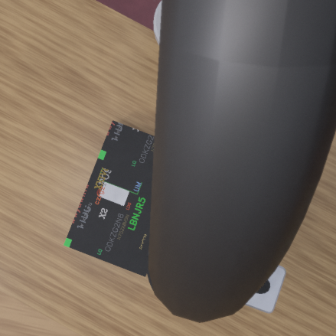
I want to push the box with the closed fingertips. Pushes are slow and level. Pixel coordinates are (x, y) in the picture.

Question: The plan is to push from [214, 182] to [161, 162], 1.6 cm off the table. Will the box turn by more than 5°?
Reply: Yes
